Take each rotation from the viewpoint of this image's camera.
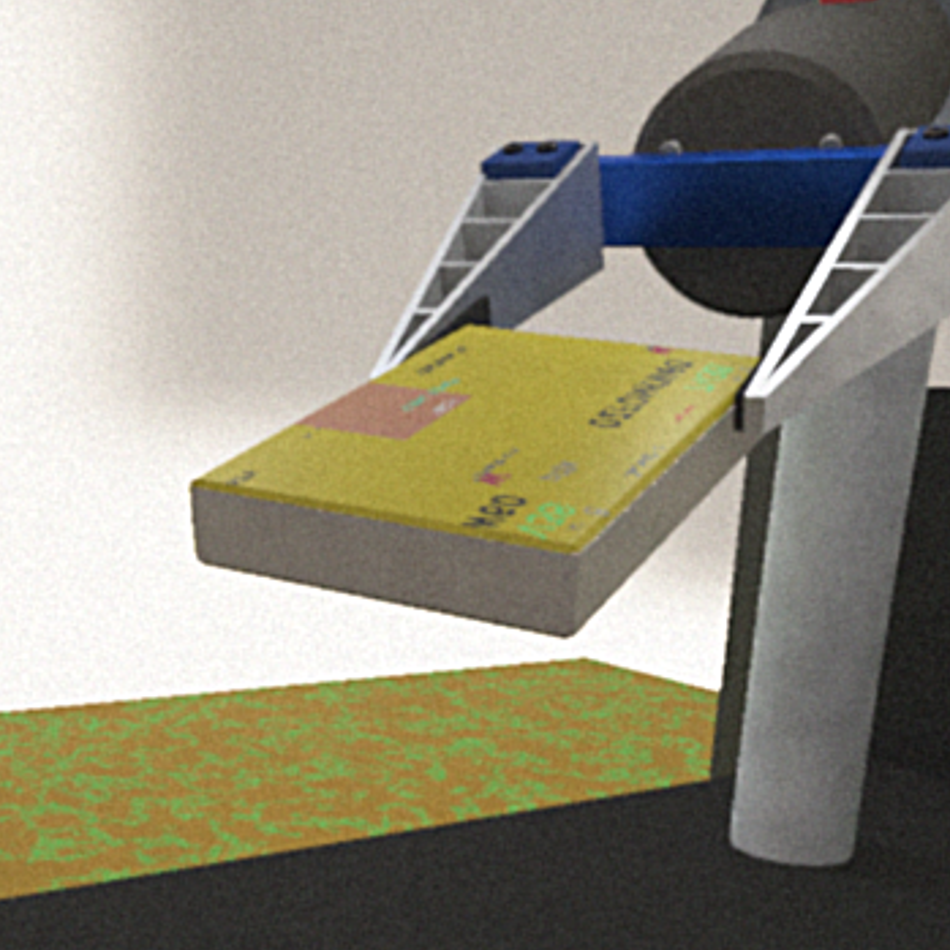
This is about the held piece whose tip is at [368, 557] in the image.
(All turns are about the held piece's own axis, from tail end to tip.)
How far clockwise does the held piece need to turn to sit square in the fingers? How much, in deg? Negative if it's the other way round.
-4

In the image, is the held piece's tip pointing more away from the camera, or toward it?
toward
